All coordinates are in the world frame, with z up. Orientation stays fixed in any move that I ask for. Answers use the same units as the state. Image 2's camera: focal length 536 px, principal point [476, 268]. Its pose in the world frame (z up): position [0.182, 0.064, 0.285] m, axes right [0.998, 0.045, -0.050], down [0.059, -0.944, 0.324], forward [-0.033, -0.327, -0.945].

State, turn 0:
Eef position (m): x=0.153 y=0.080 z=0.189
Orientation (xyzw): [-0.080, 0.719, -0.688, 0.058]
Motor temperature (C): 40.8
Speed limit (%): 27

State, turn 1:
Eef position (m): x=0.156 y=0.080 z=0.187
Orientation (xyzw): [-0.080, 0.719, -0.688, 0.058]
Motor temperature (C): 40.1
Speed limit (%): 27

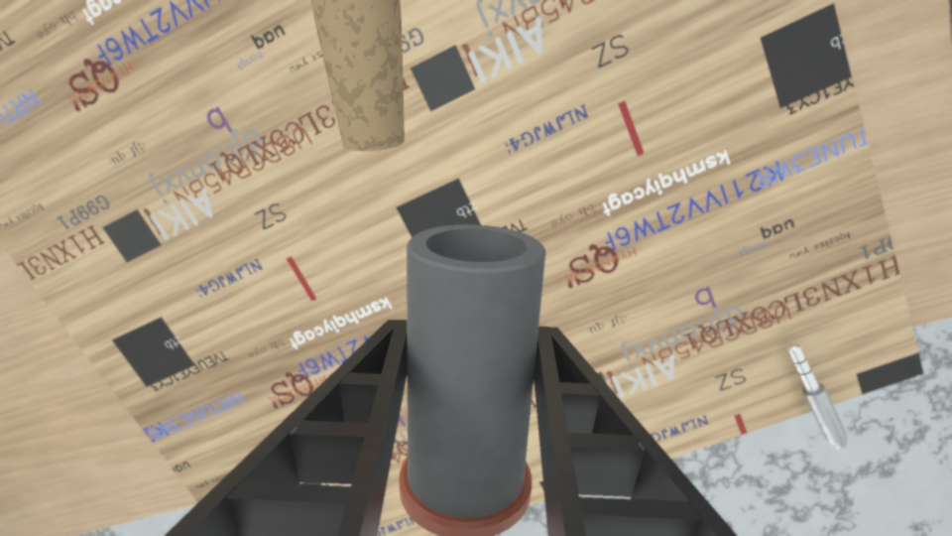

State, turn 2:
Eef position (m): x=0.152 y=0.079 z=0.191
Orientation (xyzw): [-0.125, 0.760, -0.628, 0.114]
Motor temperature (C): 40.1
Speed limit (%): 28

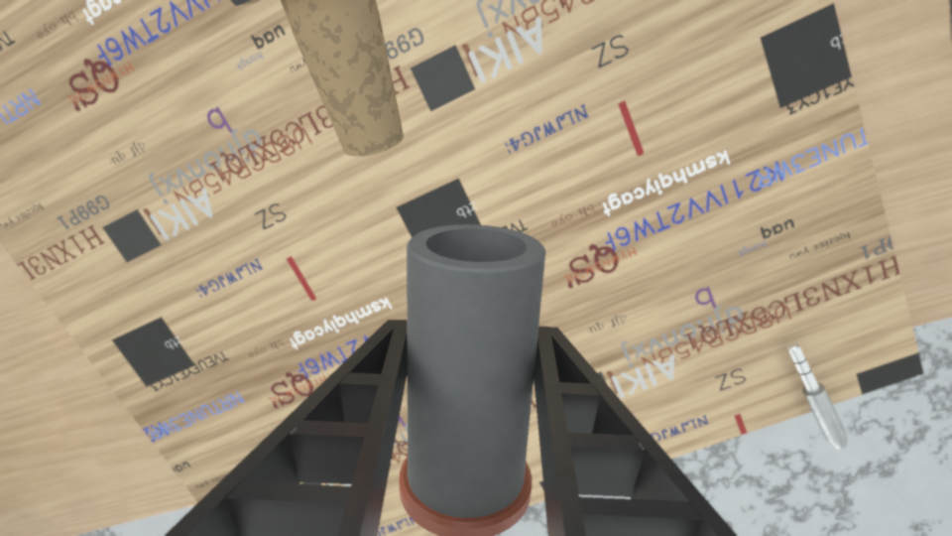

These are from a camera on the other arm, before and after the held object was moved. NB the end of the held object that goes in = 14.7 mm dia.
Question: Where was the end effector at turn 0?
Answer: x=0.153 y=0.080 z=0.189
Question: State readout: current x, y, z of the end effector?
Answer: x=0.152 y=0.079 z=0.191
